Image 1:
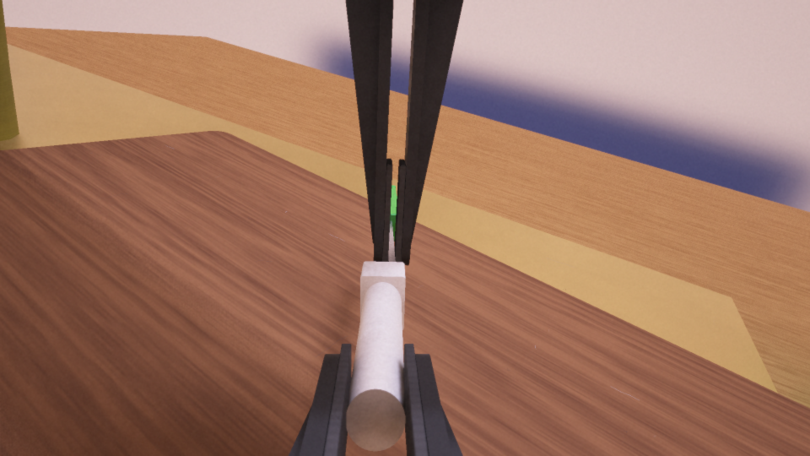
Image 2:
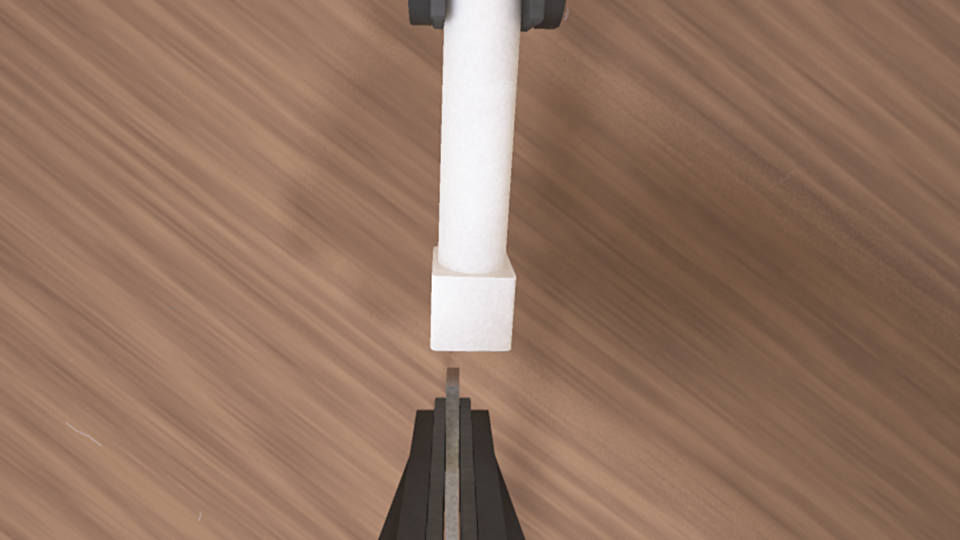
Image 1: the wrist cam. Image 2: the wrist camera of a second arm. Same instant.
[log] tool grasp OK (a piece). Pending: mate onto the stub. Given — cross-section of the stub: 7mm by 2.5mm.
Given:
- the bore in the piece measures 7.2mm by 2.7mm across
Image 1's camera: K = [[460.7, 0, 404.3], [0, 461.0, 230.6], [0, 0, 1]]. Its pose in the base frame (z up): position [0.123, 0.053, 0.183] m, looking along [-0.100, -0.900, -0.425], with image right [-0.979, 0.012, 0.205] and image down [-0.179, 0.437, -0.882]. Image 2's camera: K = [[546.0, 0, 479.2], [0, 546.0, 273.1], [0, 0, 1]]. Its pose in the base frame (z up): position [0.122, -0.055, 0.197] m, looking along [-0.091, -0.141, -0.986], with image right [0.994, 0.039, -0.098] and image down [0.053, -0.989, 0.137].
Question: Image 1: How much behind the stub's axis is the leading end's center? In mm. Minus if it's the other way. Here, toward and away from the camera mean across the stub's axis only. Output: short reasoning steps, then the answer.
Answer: Image 1: leading end at (383,286), stub at (391,271)
Image 2: leading end at (468,330), stub at (452,376)
Let g be the gap along the axis, d the offset away from image 1's camera, and s the offset to the right in image 1
s ≈ -3.0 mm
In image 1 it looks 4.9 mm out along the axis: 0.35 g + 0.93 d + 0.02 s = 4.9
In image 2 it looks 8.6 mm out along the axis: 0.87 g + 0.49 d - 0.04 s = 8.6
Solving: g = 8.6 mm, d = 2.1 mm
Answer: 2.1
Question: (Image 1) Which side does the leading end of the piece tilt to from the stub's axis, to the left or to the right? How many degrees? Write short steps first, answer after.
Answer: Leading end at (383,286)
50 mm back along its center line: (378,369)
If it were straight, that would be at (384,368)
The difference has a component of 5.8 px to the left
At about 4.22 px/mm, that's 5.8 / 4.22 = 1.4 mm
Its back end leans asin(1.4 / 50) = 2° that way, so its leading end points to the right
Answer: right, 2 degrees
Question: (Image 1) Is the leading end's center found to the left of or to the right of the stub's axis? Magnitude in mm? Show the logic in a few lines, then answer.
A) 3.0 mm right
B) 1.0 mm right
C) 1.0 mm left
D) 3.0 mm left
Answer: Leading end at (383,286), stub at (391,271)
Gap along the axis ≈ 8.5 mm
Pushed straight on, it lands at (383,277)
Its miss has a component of 8.5 px to the left
Scale that way ≈ 2.79 px/mm
Offset = 8.5 / 2.79 = 3.0 mm
Answer: D
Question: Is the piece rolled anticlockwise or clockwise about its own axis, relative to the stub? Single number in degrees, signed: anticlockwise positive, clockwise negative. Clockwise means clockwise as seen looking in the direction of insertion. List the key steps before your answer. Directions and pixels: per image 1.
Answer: Across its leading end, its midline runs from (363,286) to (403,287)
Matched to the stub, that would run from (363,285) to (403,288)
So it's rolled about 2° anticlockwise
Answer: 2
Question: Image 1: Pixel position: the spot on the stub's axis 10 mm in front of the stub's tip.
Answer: (392,282)
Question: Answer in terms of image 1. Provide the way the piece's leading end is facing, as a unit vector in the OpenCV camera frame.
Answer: [-0.02, -0.28, 0.96]
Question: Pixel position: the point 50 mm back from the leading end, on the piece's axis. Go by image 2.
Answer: (481,42)
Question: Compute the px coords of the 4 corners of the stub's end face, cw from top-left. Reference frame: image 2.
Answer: (446,367), (459,367), (459,386), (445,385)
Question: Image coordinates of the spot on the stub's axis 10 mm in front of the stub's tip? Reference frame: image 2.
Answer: (453,327)
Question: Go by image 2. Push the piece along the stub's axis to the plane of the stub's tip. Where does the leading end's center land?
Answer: (467,370)
